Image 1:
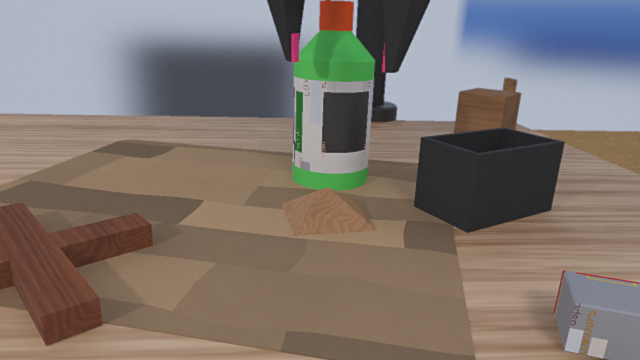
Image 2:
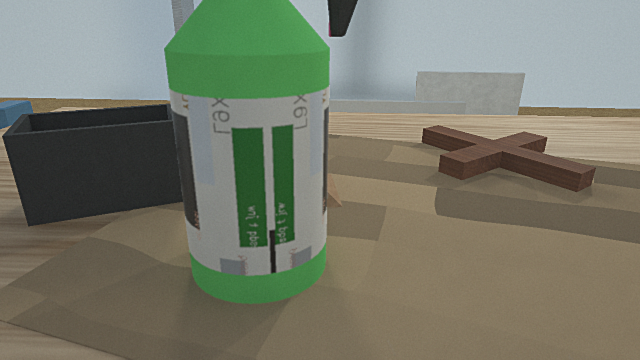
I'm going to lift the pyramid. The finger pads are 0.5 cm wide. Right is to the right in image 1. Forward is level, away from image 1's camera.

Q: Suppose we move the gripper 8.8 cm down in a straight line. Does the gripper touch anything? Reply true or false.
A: false
